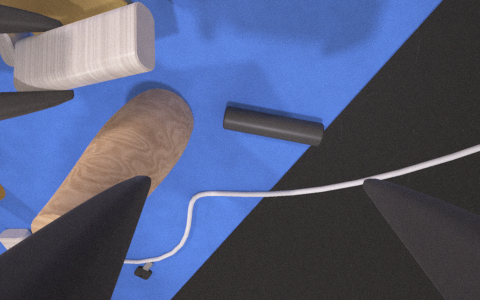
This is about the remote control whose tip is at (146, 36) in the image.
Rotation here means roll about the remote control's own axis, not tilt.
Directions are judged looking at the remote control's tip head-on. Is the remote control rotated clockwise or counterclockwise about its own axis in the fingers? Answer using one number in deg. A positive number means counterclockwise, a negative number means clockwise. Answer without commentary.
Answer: -11.8
